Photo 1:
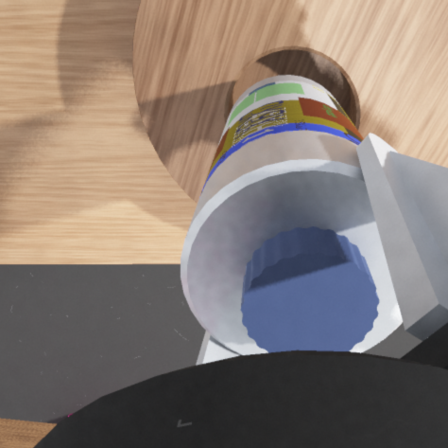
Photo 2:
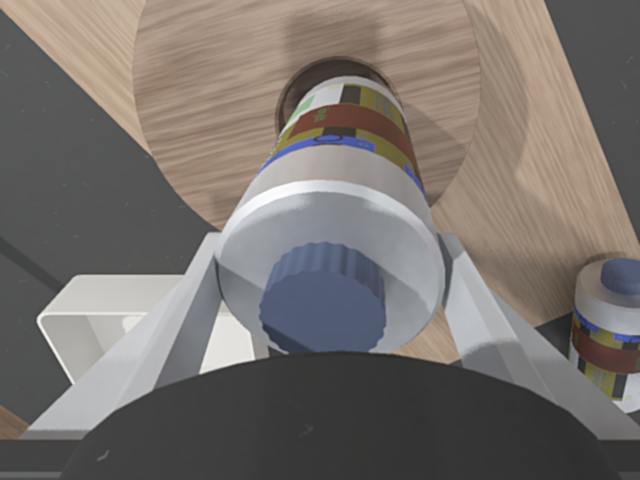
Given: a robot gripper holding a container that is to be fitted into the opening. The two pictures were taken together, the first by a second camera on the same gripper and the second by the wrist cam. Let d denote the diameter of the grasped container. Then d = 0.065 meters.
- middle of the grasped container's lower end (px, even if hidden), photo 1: x=286, y=137
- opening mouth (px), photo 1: x=292, y=119
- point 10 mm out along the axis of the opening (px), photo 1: x=292, y=124
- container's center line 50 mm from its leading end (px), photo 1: x=291, y=170
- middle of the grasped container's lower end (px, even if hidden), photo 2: x=348, y=136
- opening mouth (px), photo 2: x=338, y=126
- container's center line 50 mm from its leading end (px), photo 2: x=343, y=172
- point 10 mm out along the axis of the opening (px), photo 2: x=338, y=131
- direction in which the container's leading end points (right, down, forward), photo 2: [0.10, -0.54, 0.84]
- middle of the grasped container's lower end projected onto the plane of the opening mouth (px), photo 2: x=347, y=126
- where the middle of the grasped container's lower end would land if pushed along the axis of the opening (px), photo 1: x=286, y=126
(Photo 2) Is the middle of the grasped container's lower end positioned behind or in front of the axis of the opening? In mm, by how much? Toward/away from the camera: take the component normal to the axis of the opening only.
behind, 0.5 mm
